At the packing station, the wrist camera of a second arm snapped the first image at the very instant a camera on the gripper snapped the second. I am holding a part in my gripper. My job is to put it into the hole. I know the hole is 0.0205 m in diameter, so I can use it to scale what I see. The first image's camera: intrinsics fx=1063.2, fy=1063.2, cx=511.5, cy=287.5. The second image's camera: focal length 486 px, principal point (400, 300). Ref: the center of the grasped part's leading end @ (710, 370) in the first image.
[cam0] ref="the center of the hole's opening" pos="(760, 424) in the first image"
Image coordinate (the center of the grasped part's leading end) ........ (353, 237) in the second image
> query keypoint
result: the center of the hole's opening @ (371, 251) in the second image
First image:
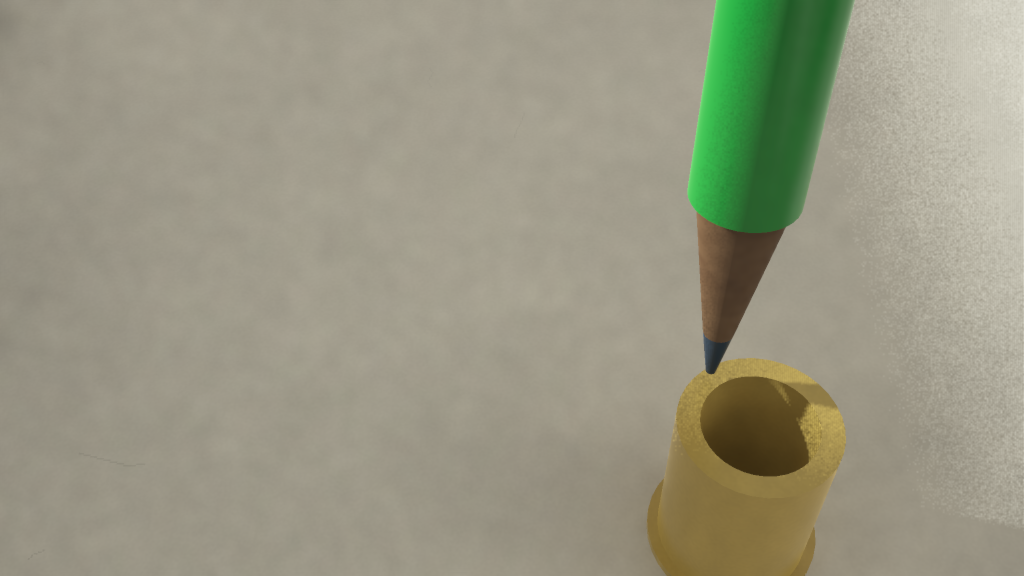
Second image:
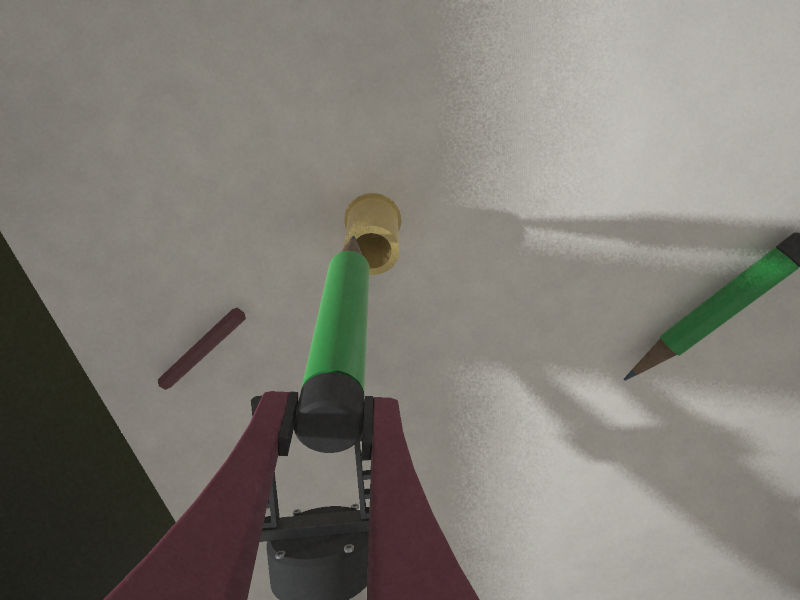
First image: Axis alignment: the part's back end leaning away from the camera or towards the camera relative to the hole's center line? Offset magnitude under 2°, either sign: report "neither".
away
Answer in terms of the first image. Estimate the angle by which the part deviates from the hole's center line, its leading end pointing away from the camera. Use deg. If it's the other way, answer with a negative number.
-6.3
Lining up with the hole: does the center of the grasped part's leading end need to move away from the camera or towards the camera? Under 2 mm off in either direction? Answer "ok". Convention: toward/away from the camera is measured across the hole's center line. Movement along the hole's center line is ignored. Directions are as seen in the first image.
towards
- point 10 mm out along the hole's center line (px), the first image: (770, 390)
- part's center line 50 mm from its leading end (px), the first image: (757, 132)
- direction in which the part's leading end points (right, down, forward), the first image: [-0.01, 0.74, 0.68]
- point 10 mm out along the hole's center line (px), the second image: (371, 260)
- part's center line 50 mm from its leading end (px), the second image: (347, 281)
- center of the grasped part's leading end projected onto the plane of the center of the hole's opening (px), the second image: (353, 235)
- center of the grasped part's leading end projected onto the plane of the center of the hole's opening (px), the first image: (709, 377)
